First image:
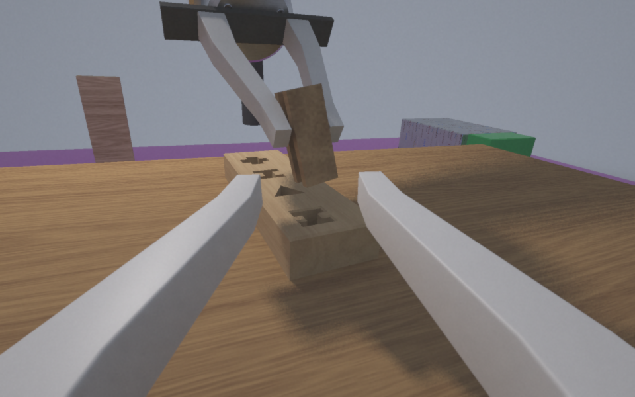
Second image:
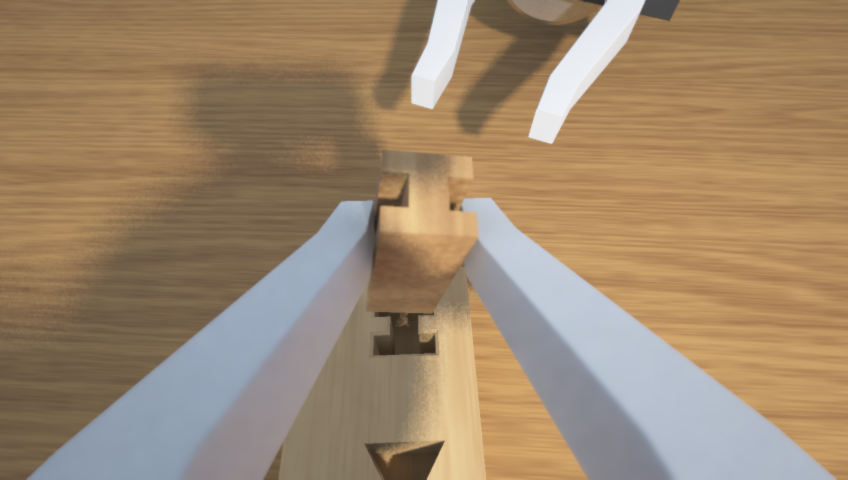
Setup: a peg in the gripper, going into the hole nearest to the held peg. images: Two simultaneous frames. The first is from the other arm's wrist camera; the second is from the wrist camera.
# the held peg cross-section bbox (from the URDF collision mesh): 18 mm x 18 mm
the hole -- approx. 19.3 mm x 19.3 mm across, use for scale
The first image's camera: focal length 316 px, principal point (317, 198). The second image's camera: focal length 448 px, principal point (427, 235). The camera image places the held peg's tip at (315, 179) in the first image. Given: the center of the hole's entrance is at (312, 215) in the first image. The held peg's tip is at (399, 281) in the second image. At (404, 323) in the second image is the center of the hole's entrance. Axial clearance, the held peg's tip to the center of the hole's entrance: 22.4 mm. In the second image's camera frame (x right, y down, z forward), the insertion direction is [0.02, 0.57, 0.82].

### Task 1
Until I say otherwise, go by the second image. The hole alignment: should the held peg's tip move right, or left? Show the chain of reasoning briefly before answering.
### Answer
Leading end at (399, 281), hole at (404, 323)
Gap along the axis ≈ 22.4 mm
Pushed straight in, it lands at (404, 315)
Its miss has a component of 2.0 px right
Scale that way ≈ 3.15 px/mm
Offset = 2.0 / 3.15 = 0.6 mm
So: Left
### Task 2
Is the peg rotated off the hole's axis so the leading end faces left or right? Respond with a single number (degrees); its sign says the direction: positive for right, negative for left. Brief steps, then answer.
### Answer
Leading end at (399, 281)
30 mm back along its center line: (415, 232)
If it were straight, that would be at (390, 216)
The difference has a component of 22.7 px right
At about 4.5 px/mm, that's 22.7 / 4.5 = 5.0 mm
Its top leans asin(5.0 / 30) = 10° that way, so its leading end points left
So: -10
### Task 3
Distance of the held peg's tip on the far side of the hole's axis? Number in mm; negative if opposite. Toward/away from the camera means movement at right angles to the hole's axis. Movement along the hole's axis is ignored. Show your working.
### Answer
The second image: leading end at (399, 281), hole at (404, 323)
The first image: leading end at (315, 179), hole at (312, 215)
Let g be the gap along the axis, d the offset away from the second image's camera, and s the offset to the right in the second image
s ≈ 0.6 mm
In the second image it looks 11.7 mm out along the axis: 0.41 g + 0.91 d = 11.7
In the first image it looks 19.2 mm out along the axis: 0.91 g - 0.36 d - 0.23 s = 19.2
Solving: g = 22.4 mm, d = 2.8 mm
So: 2.8
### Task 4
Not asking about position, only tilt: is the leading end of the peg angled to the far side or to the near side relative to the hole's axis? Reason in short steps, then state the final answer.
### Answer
Leading end at (399, 281)
30 mm back along its center line: (415, 232)
If it were straight, that would be at (390, 216)
The difference has a component of 17.3 px to the near side
At about 3.61 px/mm, that's 17.3 / 3.61 = 4.8 mm
Its top leans asin(4.8 / 30) = 9° that way, so its leading end points to the far side
So: Far side
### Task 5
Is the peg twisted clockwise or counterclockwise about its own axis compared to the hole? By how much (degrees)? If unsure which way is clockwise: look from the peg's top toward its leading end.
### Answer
0°
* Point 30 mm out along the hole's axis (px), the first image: (314, 164)
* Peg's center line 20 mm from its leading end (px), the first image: (308, 142)
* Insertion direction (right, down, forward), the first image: [-0.04, 0.93, 0.37]
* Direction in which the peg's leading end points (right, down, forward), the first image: [0.19, 0.93, 0.33]
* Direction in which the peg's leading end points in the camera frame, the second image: [-0.17, 0.45, 0.87]
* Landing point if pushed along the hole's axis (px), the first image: (314, 217)
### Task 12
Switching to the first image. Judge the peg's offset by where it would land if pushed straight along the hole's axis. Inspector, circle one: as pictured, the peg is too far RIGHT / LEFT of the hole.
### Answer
Right
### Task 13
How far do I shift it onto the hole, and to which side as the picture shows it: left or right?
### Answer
1.0 mm to the left
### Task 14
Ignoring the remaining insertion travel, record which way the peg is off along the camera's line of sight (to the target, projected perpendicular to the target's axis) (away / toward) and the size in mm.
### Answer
Toward, 2.6 mm
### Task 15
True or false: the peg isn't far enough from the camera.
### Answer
True
